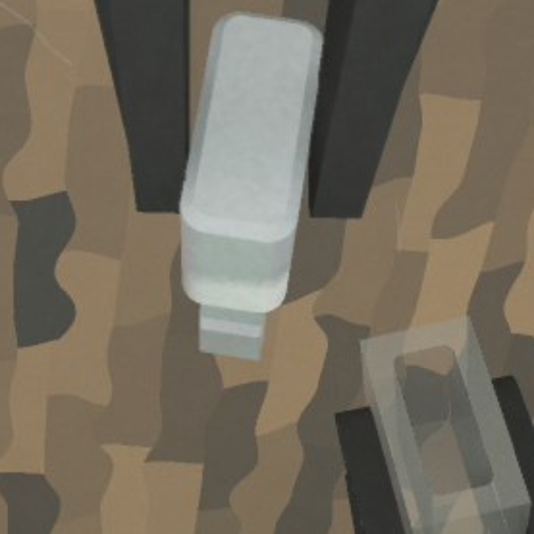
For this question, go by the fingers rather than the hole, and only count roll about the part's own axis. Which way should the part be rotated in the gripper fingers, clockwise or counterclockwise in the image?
Counterclockwise
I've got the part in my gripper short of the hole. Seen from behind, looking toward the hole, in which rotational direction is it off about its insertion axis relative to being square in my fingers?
Clockwise
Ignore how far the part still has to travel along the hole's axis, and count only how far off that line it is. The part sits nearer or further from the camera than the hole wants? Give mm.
Further, 11.0 mm.
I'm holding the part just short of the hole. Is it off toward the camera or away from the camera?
It's off away from the camera.
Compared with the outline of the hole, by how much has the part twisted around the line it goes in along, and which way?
Clockwise, 20°.
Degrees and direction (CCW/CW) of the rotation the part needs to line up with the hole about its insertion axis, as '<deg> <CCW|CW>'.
20 CCW
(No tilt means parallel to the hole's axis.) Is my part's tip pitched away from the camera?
Yes.
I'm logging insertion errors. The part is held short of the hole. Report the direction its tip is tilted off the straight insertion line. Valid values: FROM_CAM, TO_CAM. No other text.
FROM_CAM
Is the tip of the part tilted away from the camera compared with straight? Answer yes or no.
yes
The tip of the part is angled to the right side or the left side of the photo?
It is angled to the left side.
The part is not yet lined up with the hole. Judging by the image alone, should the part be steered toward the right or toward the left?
Toward the right
